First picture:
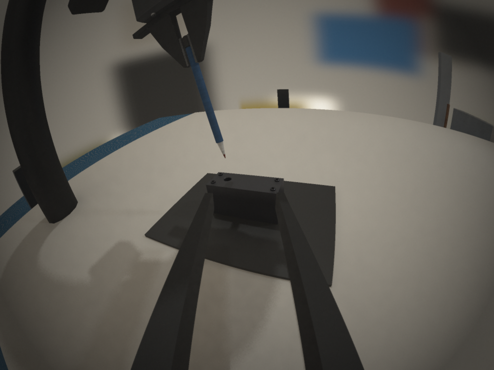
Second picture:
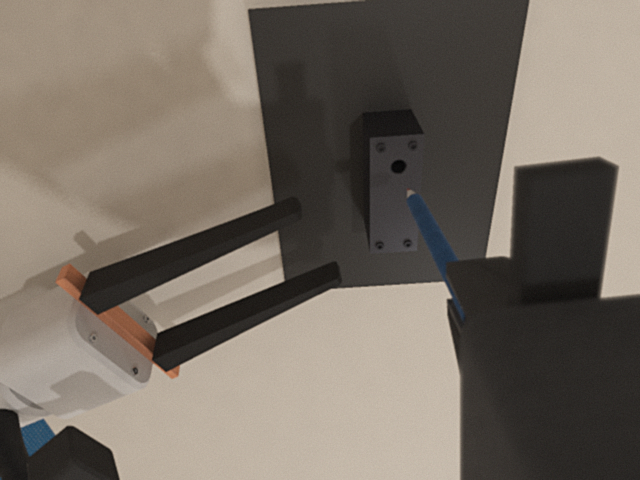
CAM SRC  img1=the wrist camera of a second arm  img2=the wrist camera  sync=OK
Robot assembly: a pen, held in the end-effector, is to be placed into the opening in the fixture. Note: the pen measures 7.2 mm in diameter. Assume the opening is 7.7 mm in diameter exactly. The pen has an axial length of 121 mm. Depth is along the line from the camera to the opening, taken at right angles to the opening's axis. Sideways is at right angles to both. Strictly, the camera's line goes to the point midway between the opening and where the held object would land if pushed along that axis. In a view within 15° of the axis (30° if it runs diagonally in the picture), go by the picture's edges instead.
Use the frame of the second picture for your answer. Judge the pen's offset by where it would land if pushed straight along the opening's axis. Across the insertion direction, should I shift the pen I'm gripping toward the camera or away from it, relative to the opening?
I should shift it toward the camera.

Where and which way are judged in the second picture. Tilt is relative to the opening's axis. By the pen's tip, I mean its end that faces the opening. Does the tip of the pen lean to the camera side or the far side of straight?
It leans to the far side, by 10°.
